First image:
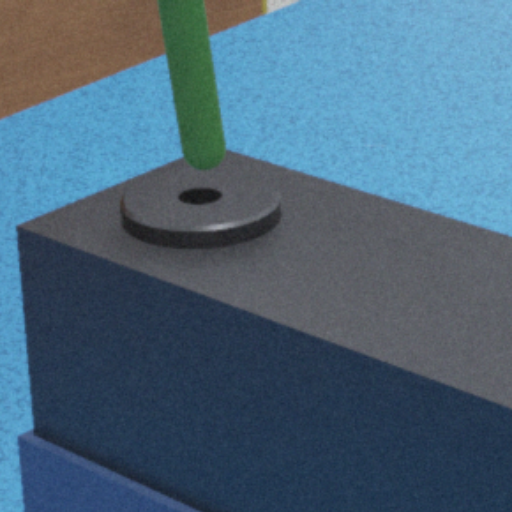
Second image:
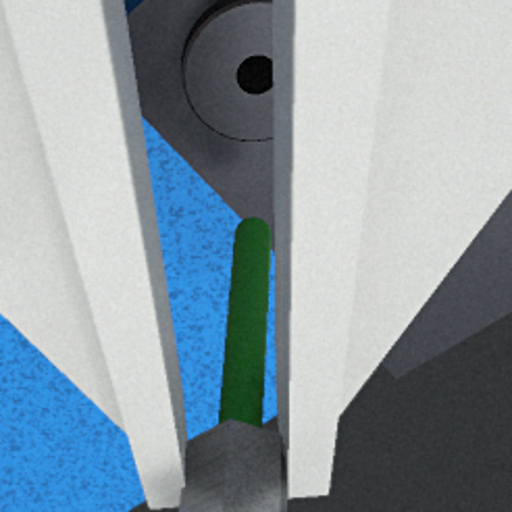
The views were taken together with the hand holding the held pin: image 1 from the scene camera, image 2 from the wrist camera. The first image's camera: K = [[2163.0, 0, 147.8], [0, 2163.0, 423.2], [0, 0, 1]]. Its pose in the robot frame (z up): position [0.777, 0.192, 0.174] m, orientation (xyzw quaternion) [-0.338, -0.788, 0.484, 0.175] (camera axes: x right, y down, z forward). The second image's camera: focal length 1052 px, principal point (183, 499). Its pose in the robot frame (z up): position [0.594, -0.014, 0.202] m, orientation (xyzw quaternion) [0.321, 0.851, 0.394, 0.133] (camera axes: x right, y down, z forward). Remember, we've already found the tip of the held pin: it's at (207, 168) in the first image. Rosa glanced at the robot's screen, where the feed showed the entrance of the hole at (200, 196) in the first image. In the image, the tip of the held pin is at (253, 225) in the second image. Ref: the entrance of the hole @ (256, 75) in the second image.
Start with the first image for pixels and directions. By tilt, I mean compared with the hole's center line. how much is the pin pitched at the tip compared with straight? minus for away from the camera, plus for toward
-2°
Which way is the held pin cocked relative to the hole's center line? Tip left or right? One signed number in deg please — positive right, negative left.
6
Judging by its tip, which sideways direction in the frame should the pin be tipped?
Left
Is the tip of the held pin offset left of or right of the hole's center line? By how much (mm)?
0.8 mm right
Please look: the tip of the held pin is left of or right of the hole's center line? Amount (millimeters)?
0.8 mm right
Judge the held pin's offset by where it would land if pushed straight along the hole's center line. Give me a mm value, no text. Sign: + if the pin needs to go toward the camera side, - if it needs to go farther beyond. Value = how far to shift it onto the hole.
-14.3
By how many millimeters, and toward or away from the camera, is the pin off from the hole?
14.3 mm toward the camera.
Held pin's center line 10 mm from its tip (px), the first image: (192, 74)
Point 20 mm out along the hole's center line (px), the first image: (192, 15)
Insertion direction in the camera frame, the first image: [0.05, 0.88, 0.47]
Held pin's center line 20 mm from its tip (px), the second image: (246, 336)
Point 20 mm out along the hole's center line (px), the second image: (270, 170)
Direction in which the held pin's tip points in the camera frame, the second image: [0.08, -0.77, 0.63]
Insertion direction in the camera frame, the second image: [-0.03, -0.76, 0.65]
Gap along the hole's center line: 8.8 mm
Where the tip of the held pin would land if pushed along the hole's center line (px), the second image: (248, 184)
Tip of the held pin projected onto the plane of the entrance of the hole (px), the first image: (210, 248)
